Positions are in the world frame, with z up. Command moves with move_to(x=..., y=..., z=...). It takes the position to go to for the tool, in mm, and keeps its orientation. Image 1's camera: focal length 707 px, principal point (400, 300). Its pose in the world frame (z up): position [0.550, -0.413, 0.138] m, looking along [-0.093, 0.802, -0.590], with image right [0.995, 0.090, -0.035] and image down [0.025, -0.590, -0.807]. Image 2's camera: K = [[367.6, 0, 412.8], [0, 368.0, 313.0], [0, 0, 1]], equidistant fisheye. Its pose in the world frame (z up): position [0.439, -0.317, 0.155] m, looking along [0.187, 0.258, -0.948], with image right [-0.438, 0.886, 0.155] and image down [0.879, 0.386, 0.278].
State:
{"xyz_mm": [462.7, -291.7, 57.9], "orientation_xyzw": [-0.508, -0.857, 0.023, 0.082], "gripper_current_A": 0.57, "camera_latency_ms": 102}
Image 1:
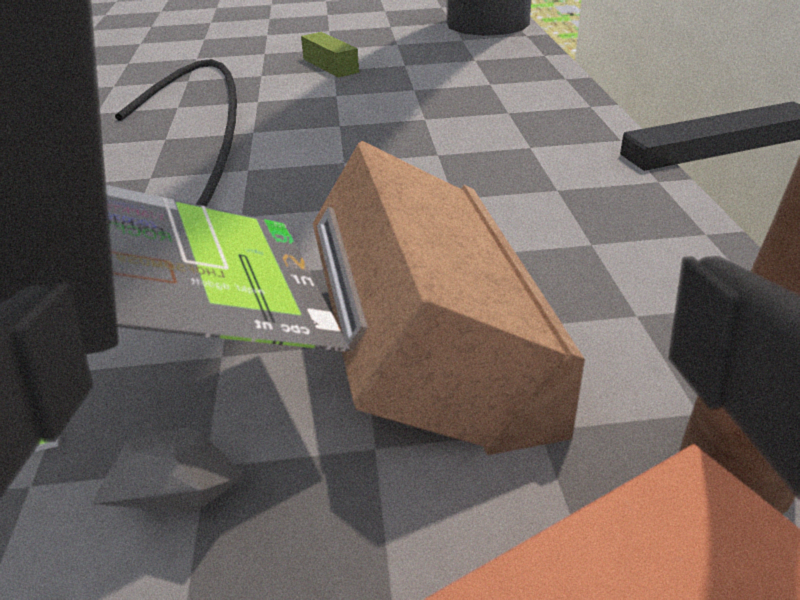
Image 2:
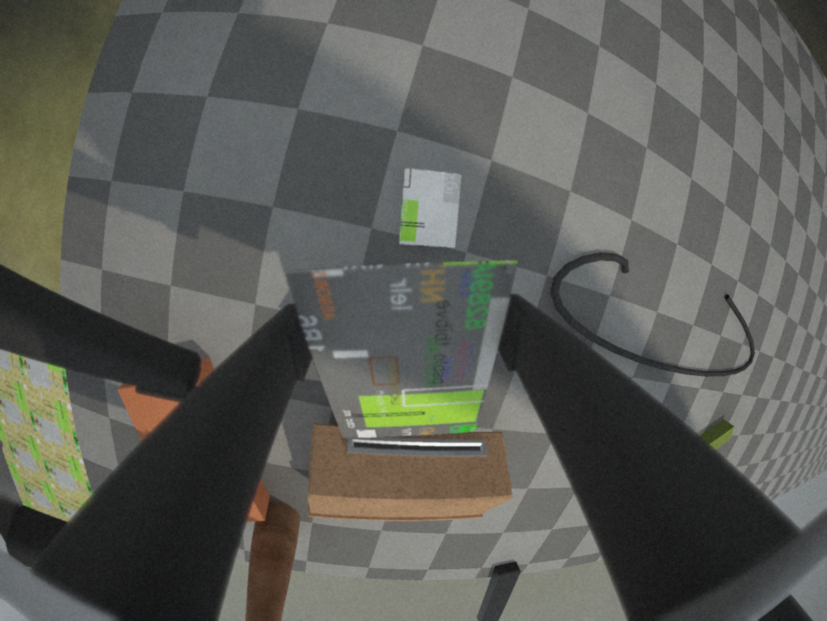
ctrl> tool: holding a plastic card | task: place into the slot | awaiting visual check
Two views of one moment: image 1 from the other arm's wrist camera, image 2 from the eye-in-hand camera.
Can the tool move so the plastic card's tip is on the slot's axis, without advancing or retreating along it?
move_to(x=462.4, y=-285.7, z=60.2)
